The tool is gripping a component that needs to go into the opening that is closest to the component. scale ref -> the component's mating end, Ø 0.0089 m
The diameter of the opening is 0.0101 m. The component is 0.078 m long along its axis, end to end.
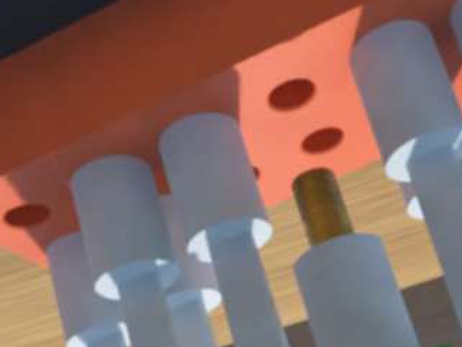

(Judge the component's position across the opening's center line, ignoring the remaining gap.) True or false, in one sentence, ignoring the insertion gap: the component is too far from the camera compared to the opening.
False, it is not too far from the camera.
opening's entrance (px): (292,95)
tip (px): (312,179)
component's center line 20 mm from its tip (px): (342,271)
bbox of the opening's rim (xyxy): [268, 79, 315, 110]
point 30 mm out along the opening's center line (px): (334,221)
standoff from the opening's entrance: 22.9 mm
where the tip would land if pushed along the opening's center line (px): (280,81)
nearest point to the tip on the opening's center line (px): (324,190)
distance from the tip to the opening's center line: 6.2 mm
